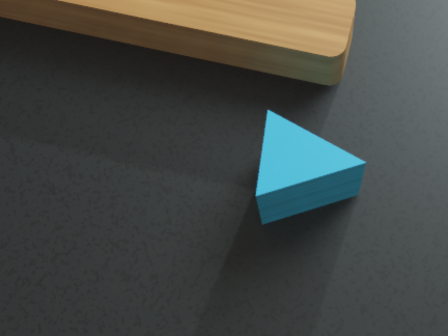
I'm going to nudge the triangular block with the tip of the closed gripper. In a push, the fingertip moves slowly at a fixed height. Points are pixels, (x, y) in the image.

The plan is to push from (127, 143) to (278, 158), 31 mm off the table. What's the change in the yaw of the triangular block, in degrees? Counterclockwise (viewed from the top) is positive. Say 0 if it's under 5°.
0
